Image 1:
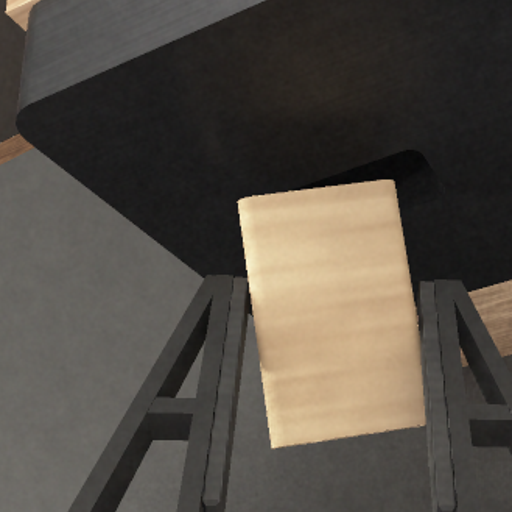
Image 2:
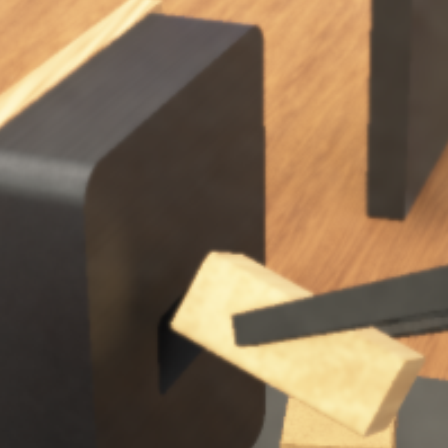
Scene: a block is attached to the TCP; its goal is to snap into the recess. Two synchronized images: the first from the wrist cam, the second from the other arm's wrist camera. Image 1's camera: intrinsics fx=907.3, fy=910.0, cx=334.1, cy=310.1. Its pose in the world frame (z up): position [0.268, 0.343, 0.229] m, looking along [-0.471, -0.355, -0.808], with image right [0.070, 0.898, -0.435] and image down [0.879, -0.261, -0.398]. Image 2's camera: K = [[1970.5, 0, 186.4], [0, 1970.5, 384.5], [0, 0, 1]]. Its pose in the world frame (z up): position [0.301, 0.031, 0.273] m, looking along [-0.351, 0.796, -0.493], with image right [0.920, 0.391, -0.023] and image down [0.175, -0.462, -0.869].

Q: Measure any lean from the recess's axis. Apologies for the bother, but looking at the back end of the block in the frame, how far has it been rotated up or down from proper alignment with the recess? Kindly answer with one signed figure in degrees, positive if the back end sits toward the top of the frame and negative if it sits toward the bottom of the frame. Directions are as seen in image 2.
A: -19.1°

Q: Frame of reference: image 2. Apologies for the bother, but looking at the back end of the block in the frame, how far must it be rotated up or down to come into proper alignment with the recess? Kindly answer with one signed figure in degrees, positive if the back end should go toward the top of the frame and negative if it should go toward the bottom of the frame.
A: +19.1°
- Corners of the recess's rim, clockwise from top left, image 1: (277, 194), (417, 145), (449, 195), (318, 237)
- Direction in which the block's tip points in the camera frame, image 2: [-0.84, -0.49, 0.22]
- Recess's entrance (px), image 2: (186, 329)
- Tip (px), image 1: (315, 201)

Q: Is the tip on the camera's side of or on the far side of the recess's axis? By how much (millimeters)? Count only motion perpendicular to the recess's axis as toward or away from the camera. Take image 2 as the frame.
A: Camera's side, 8.6 mm

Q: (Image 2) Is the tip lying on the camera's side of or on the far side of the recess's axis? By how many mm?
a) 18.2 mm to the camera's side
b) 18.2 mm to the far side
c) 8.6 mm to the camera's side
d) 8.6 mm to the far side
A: c
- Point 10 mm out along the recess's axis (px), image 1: (370, 247)
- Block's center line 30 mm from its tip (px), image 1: (345, 399)
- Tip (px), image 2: (208, 290)
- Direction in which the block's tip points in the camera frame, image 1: [-0.15, -0.98, 0.15]

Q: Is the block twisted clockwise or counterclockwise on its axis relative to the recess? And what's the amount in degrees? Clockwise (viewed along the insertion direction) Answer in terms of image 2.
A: Clockwise, 27.3°
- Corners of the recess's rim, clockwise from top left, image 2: (212, 260), (214, 336), (159, 400), (156, 321)

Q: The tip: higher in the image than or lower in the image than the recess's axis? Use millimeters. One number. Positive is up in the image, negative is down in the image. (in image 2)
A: +6.9

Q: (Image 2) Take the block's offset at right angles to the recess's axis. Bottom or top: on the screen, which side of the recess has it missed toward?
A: top

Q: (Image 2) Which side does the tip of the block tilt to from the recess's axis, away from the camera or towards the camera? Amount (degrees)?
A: Towards, 6.3°

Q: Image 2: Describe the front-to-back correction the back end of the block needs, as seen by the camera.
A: Leaning toward the camera
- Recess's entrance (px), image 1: (364, 195)
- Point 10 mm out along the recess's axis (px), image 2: (241, 339)
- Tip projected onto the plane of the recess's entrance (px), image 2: (175, 285)
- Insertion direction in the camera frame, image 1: [-0.07, -0.88, 0.47]
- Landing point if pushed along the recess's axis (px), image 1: (312, 169)
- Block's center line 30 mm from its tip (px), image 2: (366, 380)

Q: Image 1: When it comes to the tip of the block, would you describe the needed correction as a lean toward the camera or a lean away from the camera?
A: Away

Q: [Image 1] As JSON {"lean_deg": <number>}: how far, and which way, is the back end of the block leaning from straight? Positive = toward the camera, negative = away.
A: {"lean_deg": -19.8}

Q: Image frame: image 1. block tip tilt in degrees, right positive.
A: -3.7

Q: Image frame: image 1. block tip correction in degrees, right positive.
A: 3.7
